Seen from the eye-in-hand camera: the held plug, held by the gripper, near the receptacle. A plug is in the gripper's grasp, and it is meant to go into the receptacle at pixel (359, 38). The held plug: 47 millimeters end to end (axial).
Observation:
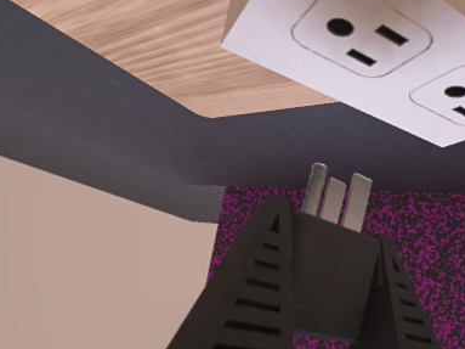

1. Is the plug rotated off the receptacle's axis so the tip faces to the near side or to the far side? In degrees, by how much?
near side, 1.0°

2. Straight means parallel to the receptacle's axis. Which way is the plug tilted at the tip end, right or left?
Right

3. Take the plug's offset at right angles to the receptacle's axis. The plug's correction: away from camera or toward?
Toward the camera.

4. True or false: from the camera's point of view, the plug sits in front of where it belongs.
False

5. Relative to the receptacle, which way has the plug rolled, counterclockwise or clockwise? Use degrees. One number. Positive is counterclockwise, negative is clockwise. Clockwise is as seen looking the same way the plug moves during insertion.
-4.2
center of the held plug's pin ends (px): (336,172)
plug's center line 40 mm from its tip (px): (304,304)
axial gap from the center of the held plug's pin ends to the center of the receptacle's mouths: 28 mm
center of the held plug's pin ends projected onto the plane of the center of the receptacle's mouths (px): (351,86)
